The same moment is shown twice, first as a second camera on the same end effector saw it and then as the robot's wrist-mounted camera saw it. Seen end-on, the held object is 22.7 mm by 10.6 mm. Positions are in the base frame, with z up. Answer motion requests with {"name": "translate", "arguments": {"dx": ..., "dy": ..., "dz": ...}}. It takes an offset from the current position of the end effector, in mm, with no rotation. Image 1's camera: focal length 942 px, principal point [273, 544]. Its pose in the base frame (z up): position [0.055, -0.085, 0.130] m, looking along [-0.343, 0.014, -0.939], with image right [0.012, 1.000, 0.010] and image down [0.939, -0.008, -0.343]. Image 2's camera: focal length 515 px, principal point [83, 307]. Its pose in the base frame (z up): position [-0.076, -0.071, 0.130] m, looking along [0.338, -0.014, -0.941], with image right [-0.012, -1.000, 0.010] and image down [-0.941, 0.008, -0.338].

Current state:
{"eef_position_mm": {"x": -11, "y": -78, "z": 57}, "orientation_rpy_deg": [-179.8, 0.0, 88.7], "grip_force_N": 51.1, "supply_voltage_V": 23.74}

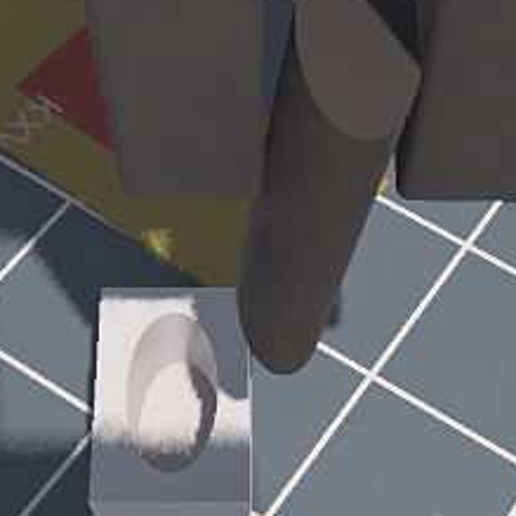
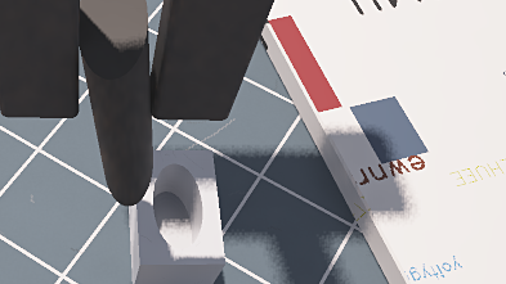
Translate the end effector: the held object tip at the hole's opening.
{"name": "translate", "arguments": {"dx": 1, "dy": -14, "dz": -21}}
